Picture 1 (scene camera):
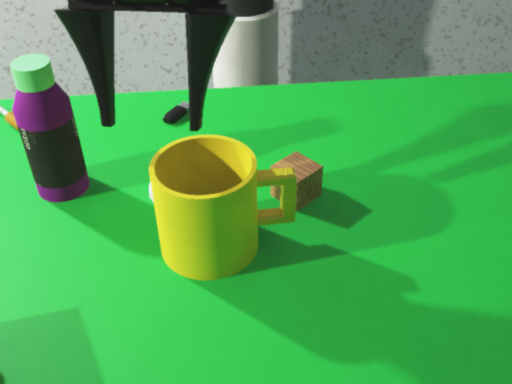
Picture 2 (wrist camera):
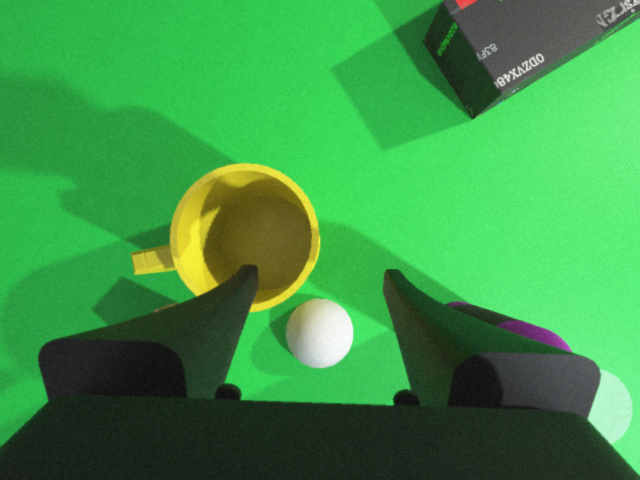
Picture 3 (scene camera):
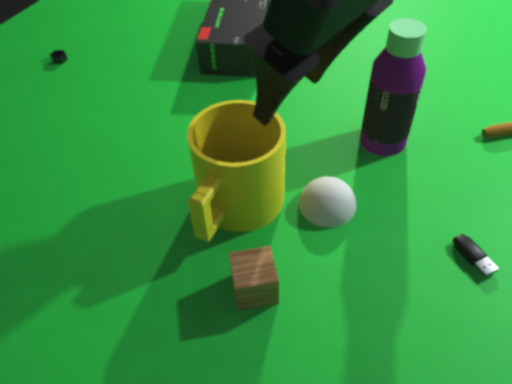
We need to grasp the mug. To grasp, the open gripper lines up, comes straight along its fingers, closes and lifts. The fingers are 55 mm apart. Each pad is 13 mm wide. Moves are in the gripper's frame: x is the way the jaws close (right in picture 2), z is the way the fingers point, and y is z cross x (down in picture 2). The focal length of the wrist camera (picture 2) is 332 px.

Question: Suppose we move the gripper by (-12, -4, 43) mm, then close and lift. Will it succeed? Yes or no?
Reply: Yes

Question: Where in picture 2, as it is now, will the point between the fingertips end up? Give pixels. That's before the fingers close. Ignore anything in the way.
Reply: (300, 239)

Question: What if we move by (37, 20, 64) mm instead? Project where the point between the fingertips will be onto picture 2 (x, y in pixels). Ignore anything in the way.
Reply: (379, 268)

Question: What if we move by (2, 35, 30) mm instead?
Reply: (324, 314)

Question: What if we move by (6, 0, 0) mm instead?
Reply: (334, 279)

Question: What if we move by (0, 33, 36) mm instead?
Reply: (319, 305)

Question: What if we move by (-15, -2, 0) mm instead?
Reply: (286, 274)

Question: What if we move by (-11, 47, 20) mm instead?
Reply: (298, 343)

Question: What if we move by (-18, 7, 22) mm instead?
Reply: (285, 272)

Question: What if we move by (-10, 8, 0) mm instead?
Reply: (297, 295)
